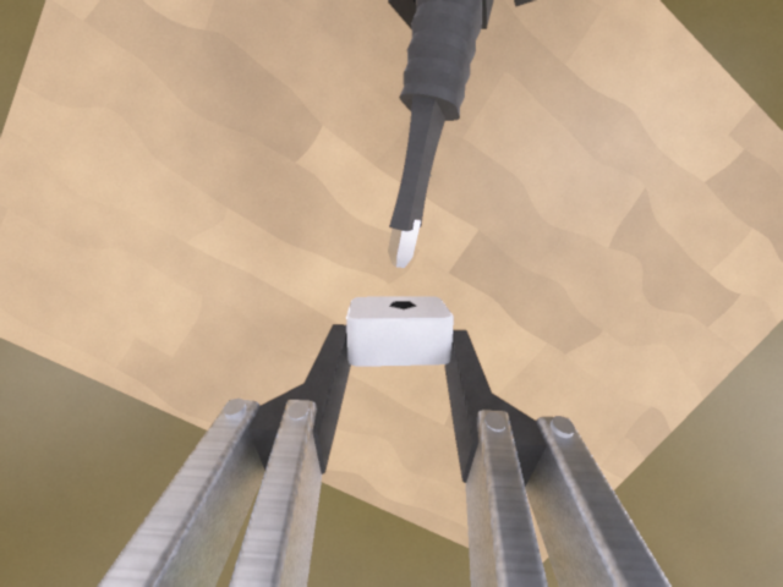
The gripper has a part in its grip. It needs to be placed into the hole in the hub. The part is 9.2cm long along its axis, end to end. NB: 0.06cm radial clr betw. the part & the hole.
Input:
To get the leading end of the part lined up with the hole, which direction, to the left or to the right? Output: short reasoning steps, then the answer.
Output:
Leading end at [398, 265], hole at [402, 304]
Gap along the axis ≈ 14.0 mm
Pushed straight in, it lands at [398, 304]
Its miss has a component of 4.6 px to the left
Scale that way ≈ 2.85 px/mm
Offset = 4.6 / 2.85 = 1.6 mm
Answer: Right
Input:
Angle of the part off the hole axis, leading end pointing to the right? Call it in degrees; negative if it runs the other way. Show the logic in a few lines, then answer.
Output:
Leading end at [398, 265]
50 mm back along its center line: [434, 92]
If it were straight, that would be at [400, 93]
The difference has a component of 32.7 px to the right
At about 3.57 px/mm, that's 32.7 / 3.57 = 9.2 mm
Its rear end leans asin(9.2 / 50) = 11° that way, so its leading end points to the left
Answer: -11
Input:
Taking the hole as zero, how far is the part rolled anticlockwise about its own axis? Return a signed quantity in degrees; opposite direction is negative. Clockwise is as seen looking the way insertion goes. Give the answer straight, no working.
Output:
-21
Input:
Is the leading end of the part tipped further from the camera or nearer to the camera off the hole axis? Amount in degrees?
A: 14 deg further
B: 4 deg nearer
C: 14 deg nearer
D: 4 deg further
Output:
D
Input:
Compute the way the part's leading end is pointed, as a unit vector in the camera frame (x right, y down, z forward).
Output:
[-0.19, 0.92, 0.36]
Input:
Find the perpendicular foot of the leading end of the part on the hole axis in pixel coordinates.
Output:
[403, 265]
